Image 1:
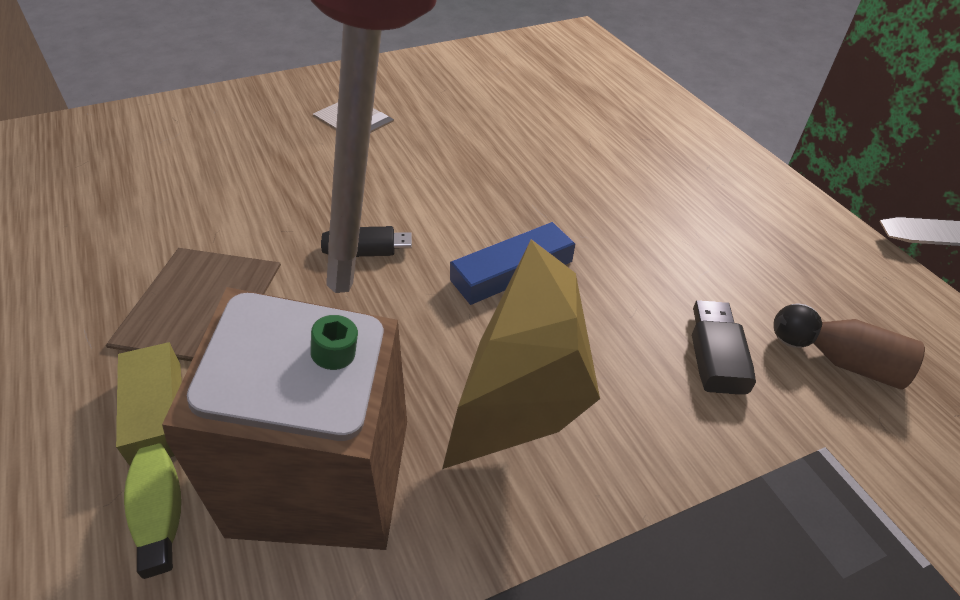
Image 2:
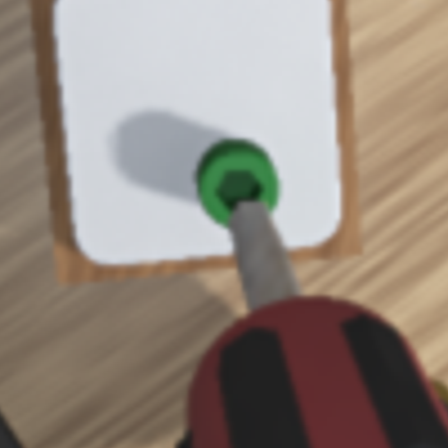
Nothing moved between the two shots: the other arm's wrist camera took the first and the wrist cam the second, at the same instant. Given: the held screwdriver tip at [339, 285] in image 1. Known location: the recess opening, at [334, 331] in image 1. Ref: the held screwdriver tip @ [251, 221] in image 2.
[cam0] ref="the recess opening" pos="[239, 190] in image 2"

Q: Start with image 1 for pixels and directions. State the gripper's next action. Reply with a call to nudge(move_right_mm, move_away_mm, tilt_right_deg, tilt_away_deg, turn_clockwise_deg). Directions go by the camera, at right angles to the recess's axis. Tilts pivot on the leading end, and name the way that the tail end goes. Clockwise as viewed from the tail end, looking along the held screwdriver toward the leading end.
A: nudge(-0.2, -0.3, 0, 0, -7)
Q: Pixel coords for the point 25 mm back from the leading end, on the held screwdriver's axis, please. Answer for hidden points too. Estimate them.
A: [348, 191]
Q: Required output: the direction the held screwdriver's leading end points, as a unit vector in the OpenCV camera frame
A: [-0.22, 0.67, 0.71]
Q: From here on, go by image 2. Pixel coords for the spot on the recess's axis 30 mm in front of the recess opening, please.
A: [258, 255]
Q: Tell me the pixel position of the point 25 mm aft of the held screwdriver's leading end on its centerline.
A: [269, 282]
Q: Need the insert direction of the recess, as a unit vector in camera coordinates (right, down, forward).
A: [-0.18, -0.20, 0.96]
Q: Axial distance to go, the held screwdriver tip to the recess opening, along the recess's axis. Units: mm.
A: 15.0 mm
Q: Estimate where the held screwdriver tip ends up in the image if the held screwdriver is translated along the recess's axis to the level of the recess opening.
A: [242, 191]
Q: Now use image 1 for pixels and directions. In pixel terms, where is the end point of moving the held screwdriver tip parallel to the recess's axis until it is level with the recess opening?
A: [335, 330]
